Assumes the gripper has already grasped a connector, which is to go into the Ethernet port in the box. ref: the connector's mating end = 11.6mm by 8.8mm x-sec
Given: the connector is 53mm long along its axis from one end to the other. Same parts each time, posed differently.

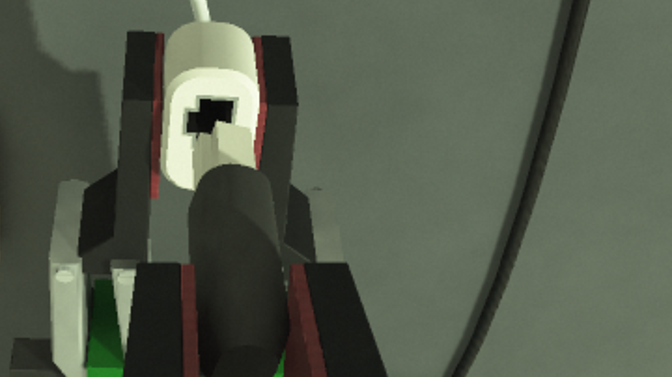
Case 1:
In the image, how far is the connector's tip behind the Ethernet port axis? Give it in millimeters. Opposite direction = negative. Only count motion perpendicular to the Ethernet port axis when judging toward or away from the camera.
-8
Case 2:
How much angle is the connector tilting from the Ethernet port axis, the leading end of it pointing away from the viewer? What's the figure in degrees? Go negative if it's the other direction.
0
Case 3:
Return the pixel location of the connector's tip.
[224, 148]
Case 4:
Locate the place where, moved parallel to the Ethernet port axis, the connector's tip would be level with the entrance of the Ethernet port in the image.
[220, 90]
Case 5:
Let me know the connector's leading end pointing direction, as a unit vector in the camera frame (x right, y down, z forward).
[0.01, -0.57, 0.82]

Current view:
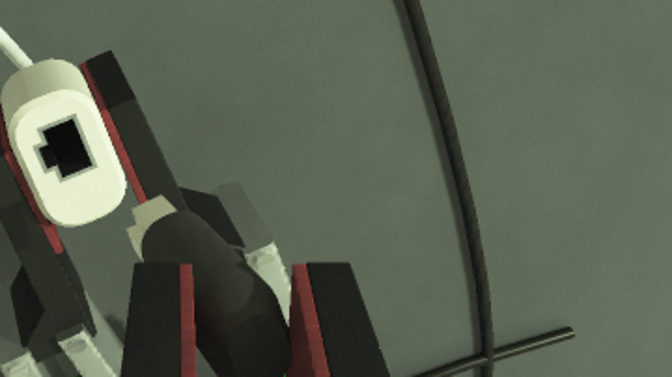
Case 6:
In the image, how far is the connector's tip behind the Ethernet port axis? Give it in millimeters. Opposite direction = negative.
11
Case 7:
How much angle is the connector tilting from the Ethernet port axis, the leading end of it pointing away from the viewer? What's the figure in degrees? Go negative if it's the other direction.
8
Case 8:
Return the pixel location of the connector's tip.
[156, 227]
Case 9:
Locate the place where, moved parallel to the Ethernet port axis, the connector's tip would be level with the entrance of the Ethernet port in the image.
[130, 171]
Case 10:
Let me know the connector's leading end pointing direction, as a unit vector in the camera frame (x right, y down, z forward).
[-0.27, -0.21, 0.94]

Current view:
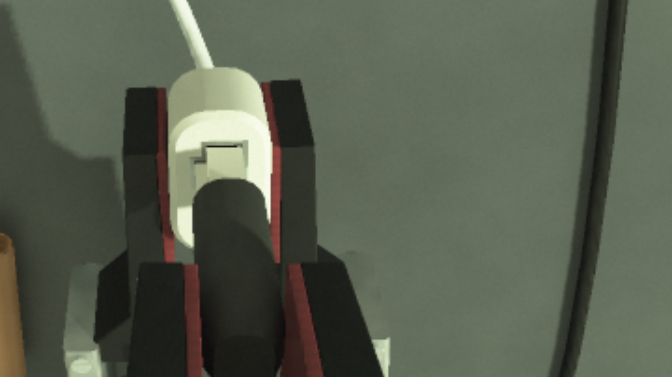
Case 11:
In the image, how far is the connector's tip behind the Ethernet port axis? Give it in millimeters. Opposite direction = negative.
0
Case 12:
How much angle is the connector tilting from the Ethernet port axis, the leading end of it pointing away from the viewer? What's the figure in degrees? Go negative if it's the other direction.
0
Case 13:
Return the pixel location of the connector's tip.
[224, 173]
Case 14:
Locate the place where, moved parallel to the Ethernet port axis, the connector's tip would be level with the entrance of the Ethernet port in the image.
[224, 172]
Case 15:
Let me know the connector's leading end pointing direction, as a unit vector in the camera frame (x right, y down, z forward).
[0.01, -0.46, 0.89]

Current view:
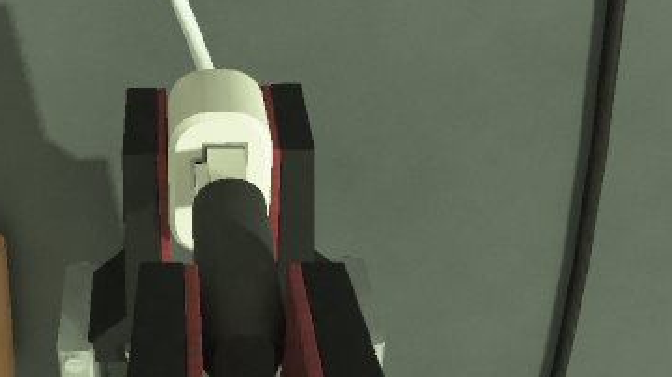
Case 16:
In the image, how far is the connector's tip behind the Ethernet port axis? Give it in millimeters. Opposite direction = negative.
0
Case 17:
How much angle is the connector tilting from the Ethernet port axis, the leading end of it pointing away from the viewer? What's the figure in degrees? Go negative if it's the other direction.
0
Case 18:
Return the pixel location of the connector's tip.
[224, 174]
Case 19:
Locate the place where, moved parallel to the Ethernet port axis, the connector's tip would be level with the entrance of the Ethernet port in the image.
[224, 174]
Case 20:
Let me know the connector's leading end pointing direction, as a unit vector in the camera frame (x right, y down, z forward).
[0.01, -0.45, 0.89]

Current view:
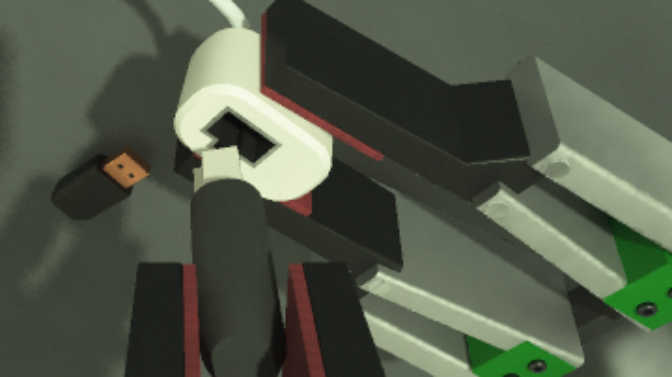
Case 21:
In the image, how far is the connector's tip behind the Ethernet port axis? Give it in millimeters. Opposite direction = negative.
3
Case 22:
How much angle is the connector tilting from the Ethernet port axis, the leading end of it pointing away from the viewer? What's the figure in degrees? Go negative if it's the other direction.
13
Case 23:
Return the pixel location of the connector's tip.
[224, 174]
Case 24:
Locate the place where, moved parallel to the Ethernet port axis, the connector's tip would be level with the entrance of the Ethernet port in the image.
[229, 149]
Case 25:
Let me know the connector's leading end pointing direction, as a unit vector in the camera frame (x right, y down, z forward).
[0.01, -0.45, 0.89]

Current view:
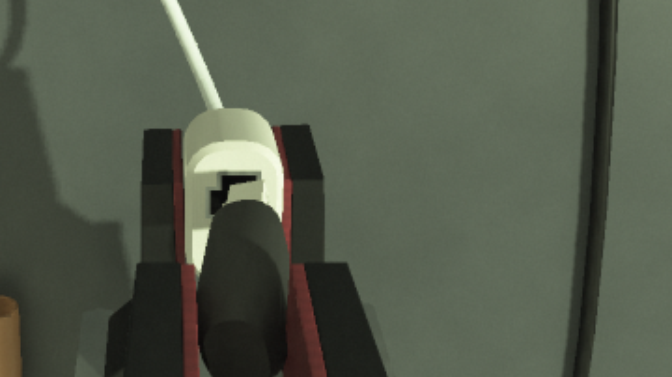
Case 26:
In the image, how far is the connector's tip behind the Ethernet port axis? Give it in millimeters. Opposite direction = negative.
-1
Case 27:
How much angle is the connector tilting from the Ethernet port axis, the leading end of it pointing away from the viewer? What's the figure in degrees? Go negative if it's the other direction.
4
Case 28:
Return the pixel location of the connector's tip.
[253, 209]
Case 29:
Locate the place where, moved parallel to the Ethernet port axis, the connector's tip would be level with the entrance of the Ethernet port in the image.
[250, 194]
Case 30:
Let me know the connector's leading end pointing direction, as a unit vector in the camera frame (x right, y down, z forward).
[0.14, -0.29, 0.95]
